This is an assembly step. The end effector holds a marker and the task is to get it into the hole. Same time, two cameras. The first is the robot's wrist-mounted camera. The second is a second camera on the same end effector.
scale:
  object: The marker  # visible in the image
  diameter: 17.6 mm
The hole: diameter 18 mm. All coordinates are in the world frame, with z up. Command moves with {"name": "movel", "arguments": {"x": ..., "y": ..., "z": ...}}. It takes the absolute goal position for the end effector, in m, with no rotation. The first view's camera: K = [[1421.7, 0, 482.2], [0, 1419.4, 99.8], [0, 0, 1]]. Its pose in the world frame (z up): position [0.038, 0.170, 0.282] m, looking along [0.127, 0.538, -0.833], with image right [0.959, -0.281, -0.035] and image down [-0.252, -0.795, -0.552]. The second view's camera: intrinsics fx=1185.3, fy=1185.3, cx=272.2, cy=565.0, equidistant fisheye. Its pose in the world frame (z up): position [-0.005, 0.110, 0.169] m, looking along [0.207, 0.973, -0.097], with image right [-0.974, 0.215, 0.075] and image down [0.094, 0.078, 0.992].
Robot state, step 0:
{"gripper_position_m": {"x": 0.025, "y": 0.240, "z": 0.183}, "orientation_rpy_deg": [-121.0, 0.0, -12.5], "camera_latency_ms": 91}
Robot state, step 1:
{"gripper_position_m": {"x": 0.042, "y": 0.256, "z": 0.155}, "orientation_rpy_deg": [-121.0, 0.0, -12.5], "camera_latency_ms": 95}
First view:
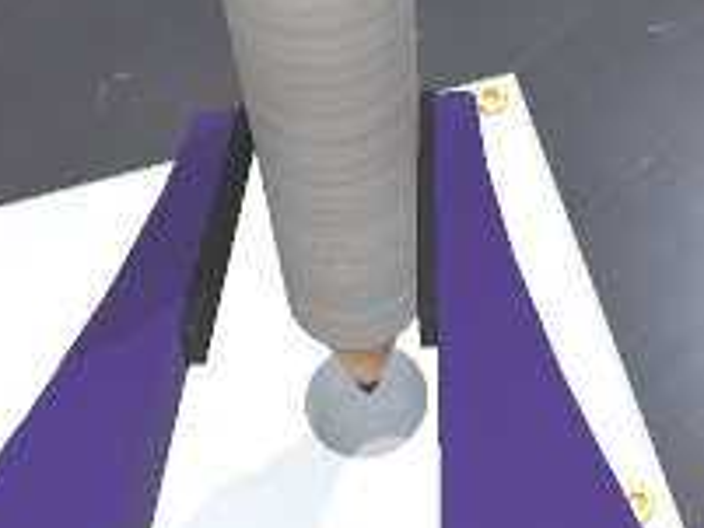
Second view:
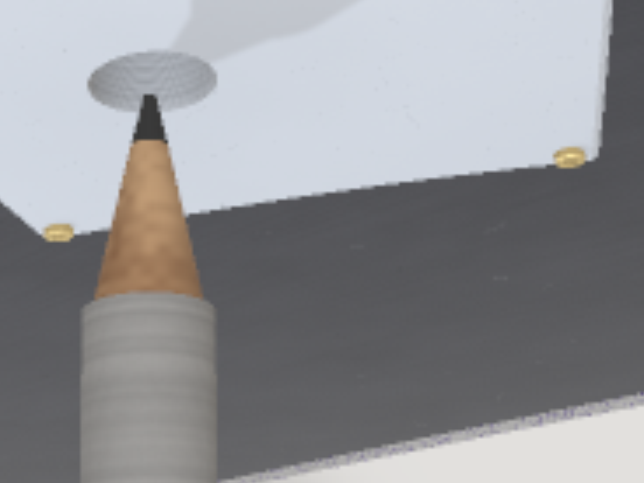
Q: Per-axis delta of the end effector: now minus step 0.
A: {"x": 0.017, "y": 0.016, "z": -0.028}
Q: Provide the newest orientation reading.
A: [-121.0, 0.0, -12.5]
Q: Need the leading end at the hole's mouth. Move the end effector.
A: {"name": "movel", "arguments": {"x": 0.041, "y": 0.255, "z": 0.153}}
